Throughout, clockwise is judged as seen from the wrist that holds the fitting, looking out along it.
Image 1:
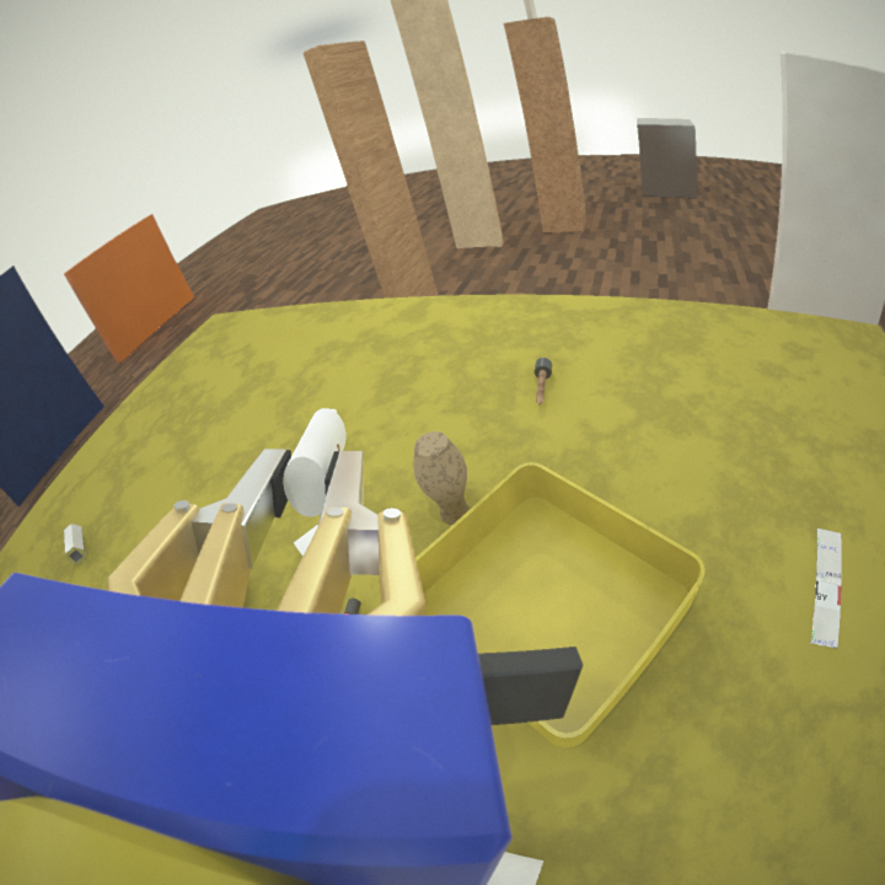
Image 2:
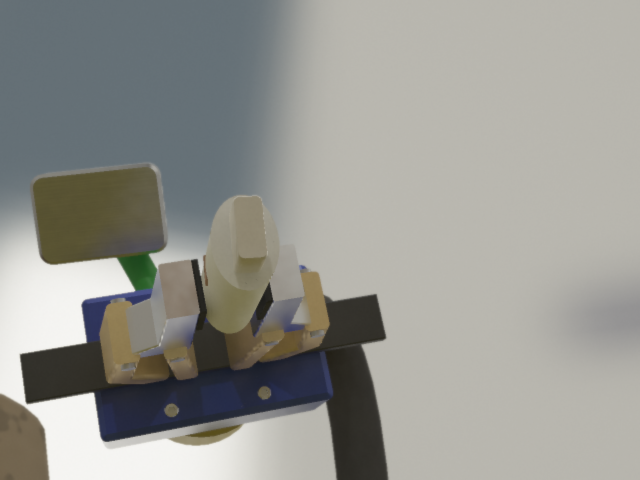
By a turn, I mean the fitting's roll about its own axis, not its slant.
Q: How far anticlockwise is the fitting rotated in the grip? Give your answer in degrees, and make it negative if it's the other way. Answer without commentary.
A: +5.1

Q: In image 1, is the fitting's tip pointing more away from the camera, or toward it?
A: away

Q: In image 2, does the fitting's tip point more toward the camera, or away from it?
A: toward
